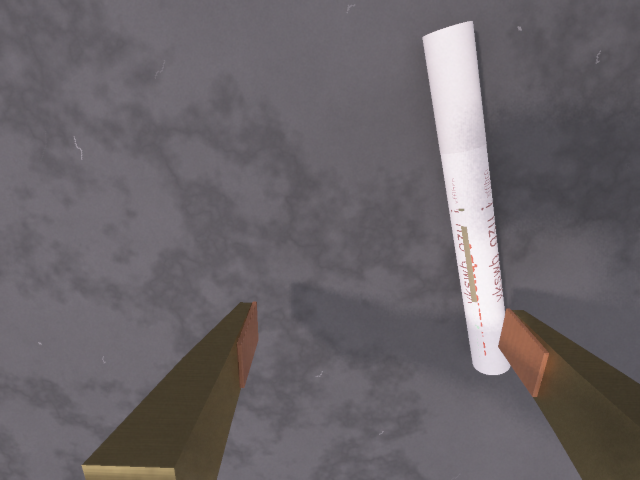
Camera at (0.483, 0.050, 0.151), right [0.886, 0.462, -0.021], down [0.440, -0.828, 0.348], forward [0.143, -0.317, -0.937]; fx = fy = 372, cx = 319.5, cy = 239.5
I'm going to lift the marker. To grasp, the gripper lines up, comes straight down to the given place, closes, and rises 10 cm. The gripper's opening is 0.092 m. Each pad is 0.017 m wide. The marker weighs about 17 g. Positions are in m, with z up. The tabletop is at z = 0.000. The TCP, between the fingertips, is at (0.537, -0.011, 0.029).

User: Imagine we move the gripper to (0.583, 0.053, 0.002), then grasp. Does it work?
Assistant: Yes
